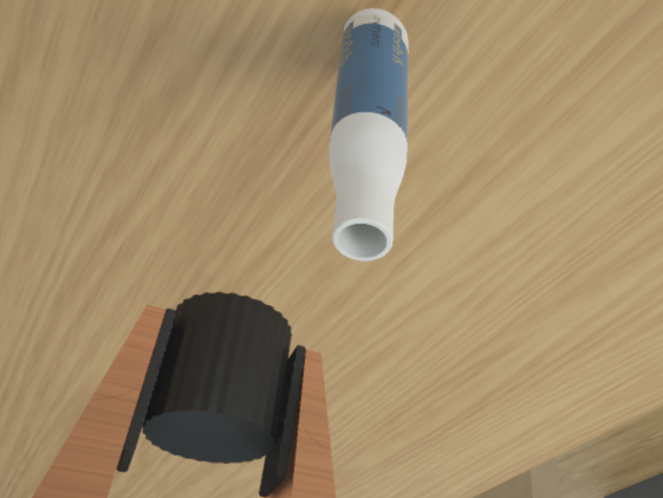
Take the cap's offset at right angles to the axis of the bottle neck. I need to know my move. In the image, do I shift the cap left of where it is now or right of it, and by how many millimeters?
Right of it, 24 mm
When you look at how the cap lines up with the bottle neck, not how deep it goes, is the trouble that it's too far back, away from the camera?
No
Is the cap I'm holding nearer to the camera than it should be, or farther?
It's nearer than it should be.
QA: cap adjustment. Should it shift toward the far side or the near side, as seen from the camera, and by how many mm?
Far side, 15 mm
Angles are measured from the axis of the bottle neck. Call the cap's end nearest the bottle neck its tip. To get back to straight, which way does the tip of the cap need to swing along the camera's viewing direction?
Away from the camera
